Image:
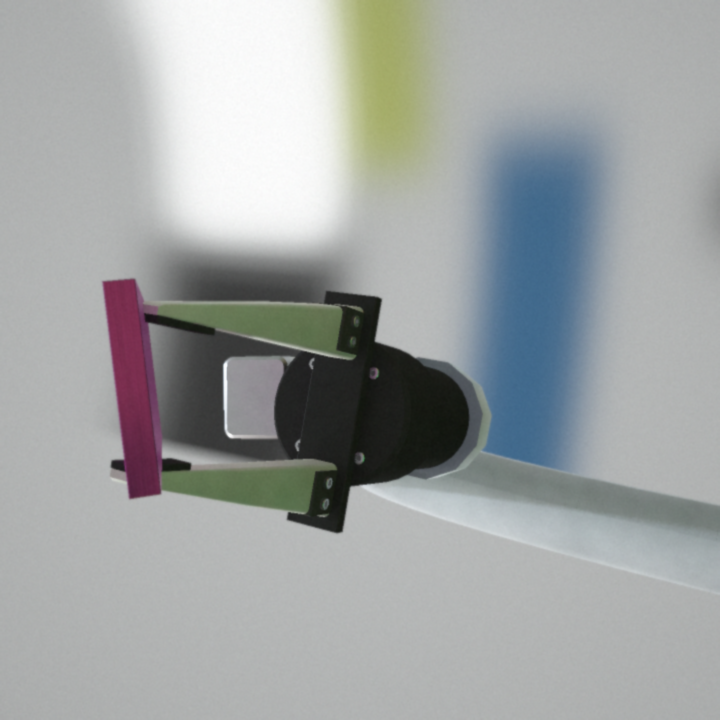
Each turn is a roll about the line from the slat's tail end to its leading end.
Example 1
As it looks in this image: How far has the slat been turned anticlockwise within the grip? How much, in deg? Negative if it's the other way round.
16

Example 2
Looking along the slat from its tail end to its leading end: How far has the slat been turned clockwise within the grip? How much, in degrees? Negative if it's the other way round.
16

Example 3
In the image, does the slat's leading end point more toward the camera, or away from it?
toward

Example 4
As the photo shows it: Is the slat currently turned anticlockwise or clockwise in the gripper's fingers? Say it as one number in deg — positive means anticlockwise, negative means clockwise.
16

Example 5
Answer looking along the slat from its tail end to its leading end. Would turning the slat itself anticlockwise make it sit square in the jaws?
yes
